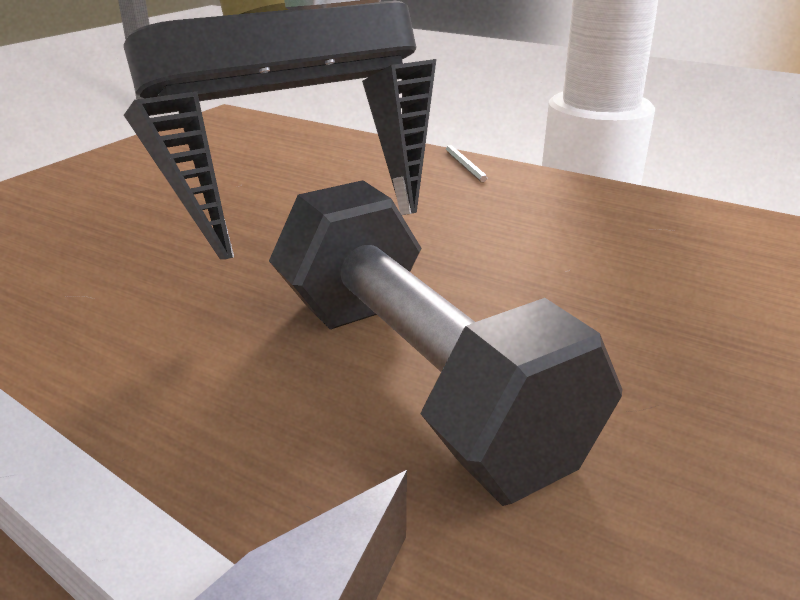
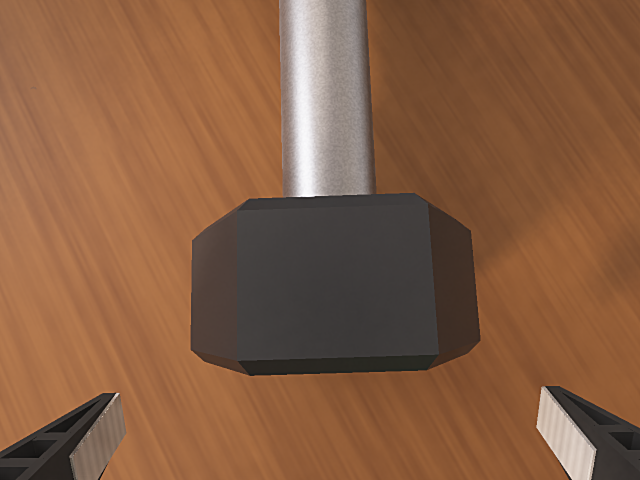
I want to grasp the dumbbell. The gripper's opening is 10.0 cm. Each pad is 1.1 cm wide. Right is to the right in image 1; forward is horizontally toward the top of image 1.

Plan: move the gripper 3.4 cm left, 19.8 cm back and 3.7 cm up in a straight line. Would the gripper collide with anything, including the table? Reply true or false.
true
